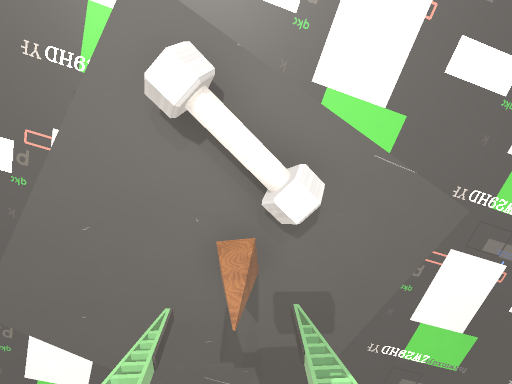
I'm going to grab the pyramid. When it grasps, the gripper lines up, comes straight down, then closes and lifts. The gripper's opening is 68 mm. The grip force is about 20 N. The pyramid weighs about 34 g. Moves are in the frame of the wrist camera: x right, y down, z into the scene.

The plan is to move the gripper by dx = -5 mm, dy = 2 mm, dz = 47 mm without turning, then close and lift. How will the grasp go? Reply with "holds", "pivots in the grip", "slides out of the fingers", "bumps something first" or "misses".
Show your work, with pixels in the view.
Open fingertips: (186, 288) and (276, 285)
Their height above the table: 76 mm
Way in: clear.
Between the pads: nothing. They close 10 mm to the side of it.
Answer: misses

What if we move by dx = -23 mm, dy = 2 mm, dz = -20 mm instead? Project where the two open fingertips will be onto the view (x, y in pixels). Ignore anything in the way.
(115, 336) and (250, 331)

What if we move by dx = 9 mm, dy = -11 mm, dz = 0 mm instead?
(189, 295) and (306, 291)

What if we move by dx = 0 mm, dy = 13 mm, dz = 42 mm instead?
(191, 305) and (283, 302)

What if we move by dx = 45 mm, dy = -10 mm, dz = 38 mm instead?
(251, 276) and (345, 273)
